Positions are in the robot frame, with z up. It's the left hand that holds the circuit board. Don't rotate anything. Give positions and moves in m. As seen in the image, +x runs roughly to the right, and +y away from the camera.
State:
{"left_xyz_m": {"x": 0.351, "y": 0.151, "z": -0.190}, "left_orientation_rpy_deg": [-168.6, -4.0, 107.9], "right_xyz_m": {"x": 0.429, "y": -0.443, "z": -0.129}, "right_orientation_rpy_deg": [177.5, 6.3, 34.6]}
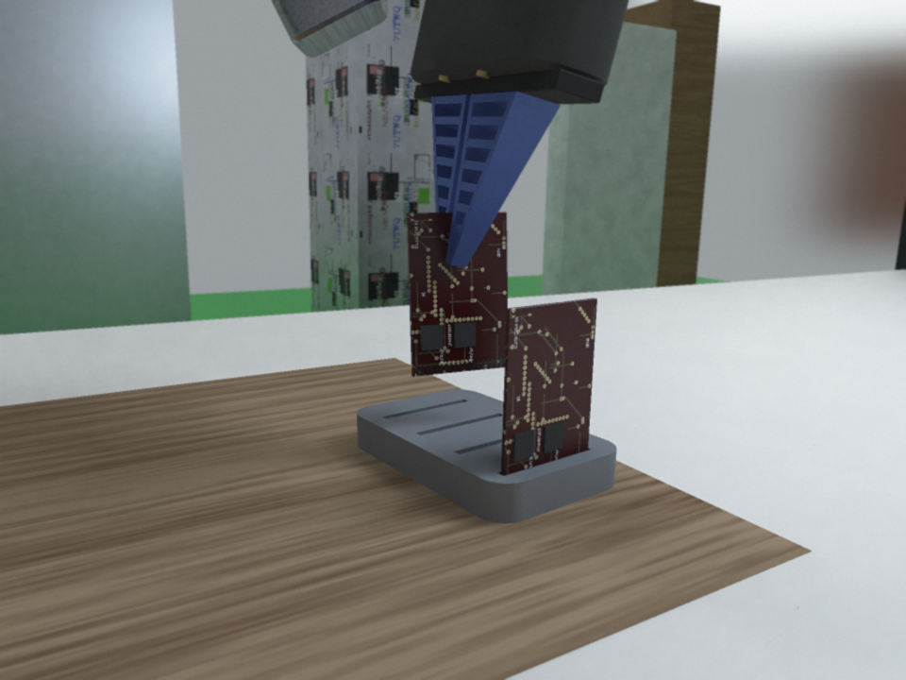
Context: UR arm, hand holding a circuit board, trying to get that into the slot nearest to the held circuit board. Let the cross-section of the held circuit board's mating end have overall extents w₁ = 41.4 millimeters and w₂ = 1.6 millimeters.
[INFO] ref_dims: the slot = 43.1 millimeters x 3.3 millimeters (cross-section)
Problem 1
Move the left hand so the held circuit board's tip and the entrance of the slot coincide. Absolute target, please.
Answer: {"x": 0.352, "y": 0.151, "z": -0.212}
